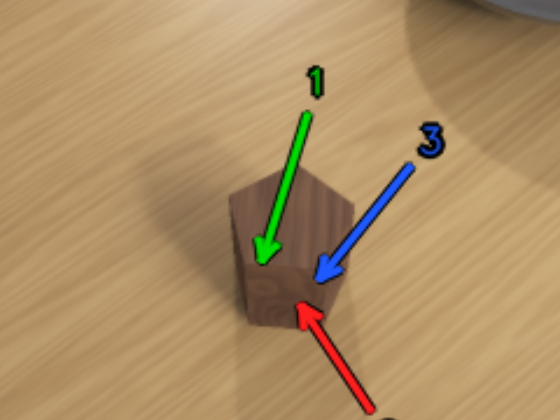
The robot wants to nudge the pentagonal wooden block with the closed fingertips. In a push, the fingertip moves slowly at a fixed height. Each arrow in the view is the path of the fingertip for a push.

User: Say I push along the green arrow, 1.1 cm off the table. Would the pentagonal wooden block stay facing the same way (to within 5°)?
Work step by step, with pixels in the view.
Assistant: The push goes from (307, 115) to (262, 260).
In the view, it goes mostly down.
The center of mass is at (289, 252). Projected to the push's height, it's at (289, 265).
The push's line passes left of the center of mass.
Pushing down, left of the center of mass, turns it counterclockwise.
Answer: No
